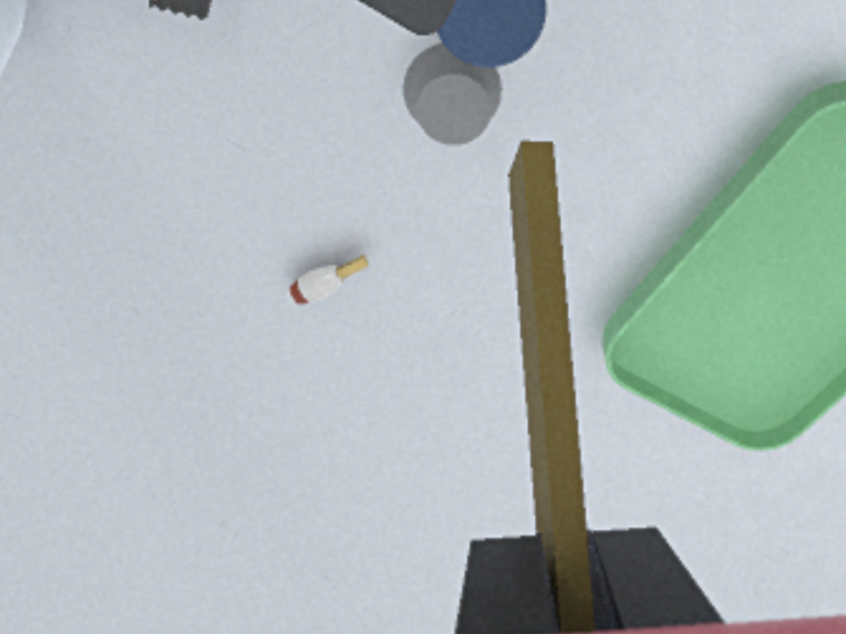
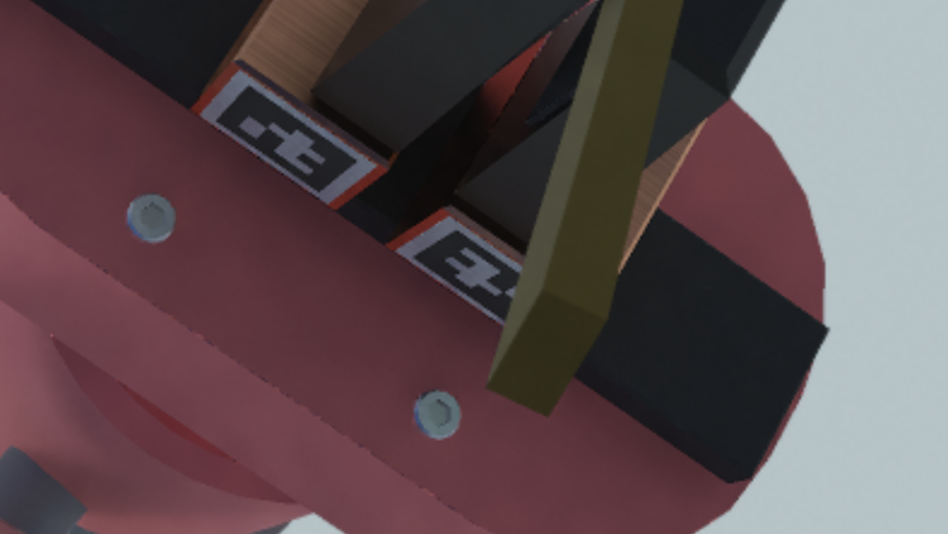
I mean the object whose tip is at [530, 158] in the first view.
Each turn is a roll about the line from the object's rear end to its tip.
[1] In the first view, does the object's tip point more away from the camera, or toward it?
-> away
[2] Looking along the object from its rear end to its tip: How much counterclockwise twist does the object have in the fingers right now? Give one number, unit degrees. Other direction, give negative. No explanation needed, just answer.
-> -11
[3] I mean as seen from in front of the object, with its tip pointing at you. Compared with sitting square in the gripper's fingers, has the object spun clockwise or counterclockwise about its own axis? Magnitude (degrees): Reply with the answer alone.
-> 11 degrees counterclockwise
